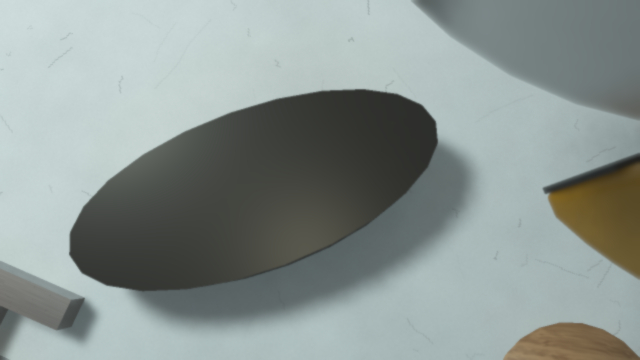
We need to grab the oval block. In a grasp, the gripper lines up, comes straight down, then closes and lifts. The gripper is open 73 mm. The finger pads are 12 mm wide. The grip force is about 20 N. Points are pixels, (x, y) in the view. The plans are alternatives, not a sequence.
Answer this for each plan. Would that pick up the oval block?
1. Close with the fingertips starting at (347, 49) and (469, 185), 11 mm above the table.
No.
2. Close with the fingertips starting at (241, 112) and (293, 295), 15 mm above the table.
Yes.
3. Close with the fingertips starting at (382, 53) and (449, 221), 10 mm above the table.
No.
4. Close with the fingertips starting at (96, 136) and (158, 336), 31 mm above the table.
No.
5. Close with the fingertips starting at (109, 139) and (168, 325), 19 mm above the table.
Yes.
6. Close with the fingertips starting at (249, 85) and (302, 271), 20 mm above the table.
Yes.
